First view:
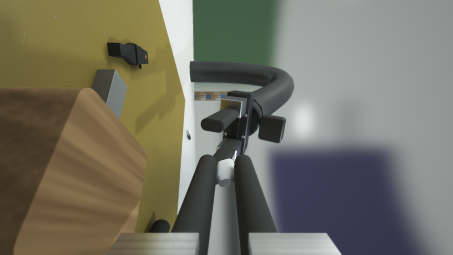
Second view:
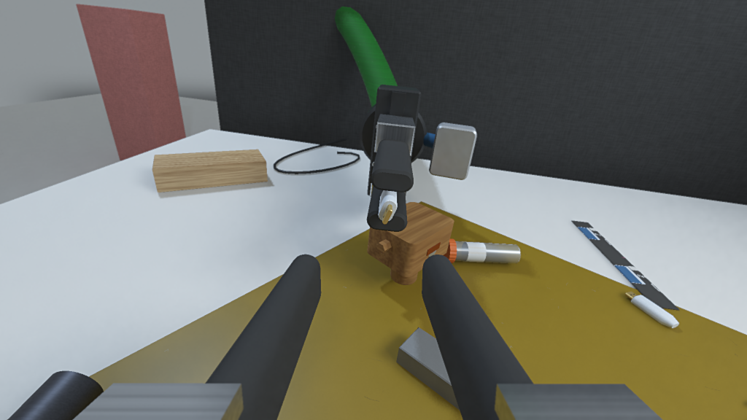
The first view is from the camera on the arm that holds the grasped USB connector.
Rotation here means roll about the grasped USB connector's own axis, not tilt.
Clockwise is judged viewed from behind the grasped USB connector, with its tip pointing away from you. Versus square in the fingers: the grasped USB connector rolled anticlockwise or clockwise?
Anticlockwise
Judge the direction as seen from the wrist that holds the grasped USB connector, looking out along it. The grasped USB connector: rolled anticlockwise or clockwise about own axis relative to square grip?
Anticlockwise
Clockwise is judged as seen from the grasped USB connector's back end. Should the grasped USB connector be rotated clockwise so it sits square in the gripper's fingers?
Yes
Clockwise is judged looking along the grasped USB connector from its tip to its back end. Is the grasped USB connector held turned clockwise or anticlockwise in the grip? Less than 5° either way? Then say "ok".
Clockwise
